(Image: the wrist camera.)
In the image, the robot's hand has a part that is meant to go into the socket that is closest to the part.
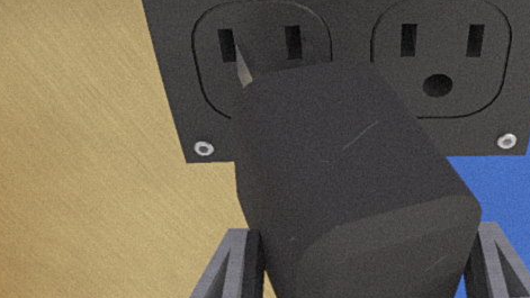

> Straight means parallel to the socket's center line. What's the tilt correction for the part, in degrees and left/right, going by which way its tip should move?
21° right
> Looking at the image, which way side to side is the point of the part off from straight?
Left
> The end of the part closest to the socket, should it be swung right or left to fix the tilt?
It should be swung right.
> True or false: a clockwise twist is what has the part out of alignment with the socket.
True
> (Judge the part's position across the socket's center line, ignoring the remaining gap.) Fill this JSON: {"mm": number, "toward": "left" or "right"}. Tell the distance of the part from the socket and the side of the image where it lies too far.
{"mm": 2.2, "toward": "right"}
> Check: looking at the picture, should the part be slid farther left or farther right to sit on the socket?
Farther left
